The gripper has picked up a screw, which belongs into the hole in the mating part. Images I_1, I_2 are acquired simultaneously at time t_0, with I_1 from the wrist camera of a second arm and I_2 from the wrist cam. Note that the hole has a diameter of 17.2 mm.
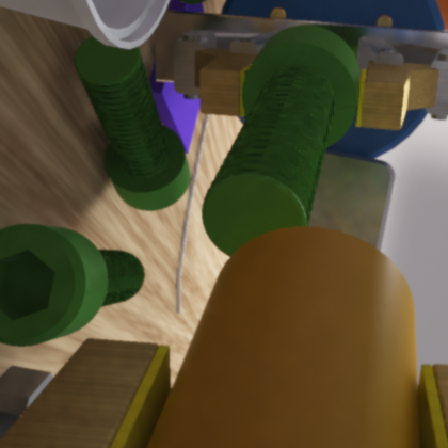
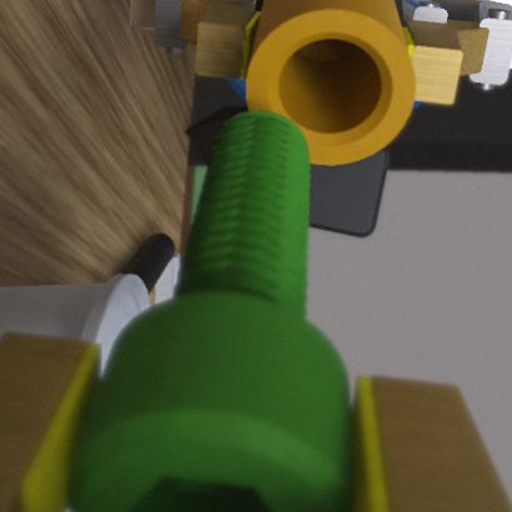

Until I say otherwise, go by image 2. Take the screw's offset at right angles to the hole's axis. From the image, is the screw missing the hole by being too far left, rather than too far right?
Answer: Yes
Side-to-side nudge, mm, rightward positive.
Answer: 10 mm
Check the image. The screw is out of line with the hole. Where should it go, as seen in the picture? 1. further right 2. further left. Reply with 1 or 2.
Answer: 1
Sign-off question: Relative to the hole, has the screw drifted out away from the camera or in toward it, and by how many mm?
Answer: Out away from the camera, 7 mm
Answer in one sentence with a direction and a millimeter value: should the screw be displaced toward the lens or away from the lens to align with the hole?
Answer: It should be displaced 7 mm toward the lens.
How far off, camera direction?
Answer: 7 mm too far from the camera.
